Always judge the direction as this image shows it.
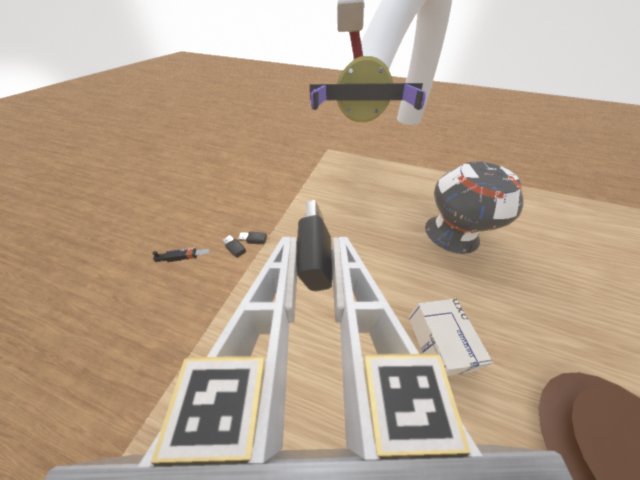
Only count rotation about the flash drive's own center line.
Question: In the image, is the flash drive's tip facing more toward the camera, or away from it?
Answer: Away
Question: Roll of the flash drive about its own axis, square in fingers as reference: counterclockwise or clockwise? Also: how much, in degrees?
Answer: Counterclockwise, 20 degrees
